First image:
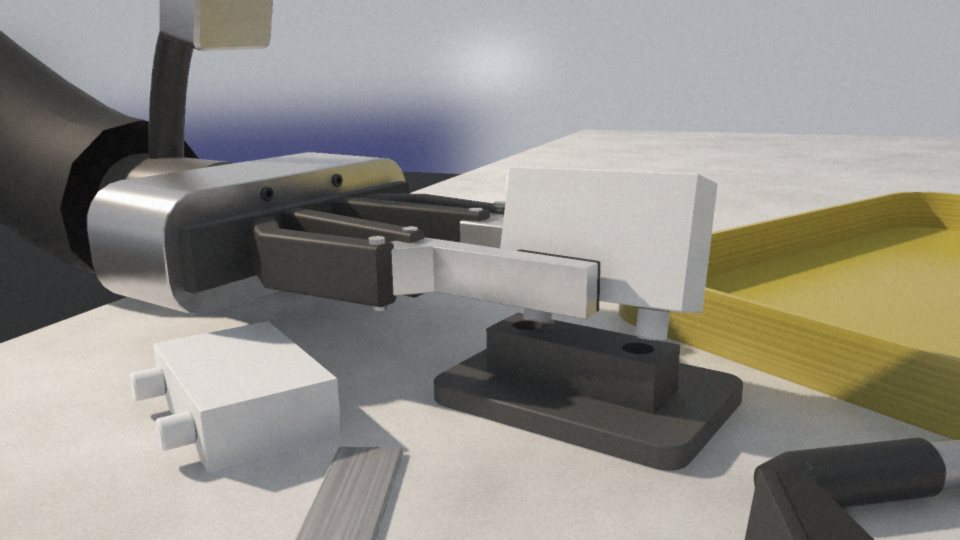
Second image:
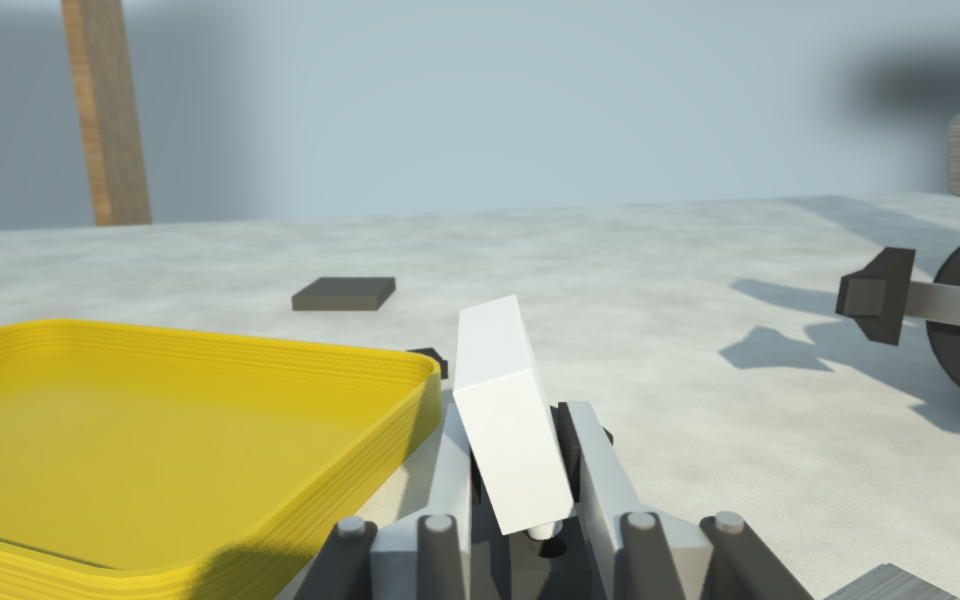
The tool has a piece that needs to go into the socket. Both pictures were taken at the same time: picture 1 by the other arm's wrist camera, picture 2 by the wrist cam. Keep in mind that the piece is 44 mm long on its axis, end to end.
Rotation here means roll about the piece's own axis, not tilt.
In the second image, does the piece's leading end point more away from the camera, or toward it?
Away
